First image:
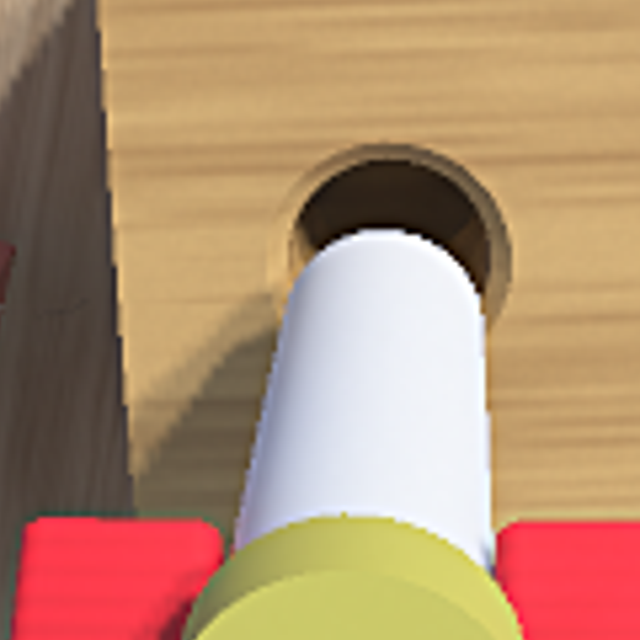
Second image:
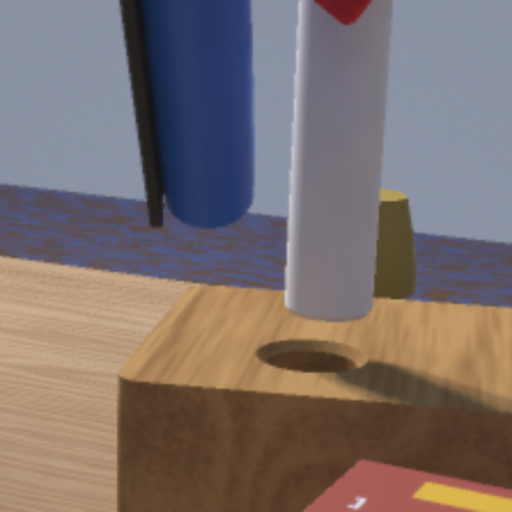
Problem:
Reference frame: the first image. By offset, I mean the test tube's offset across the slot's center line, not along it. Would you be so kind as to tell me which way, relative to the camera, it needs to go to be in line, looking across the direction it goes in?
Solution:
Toward the camera
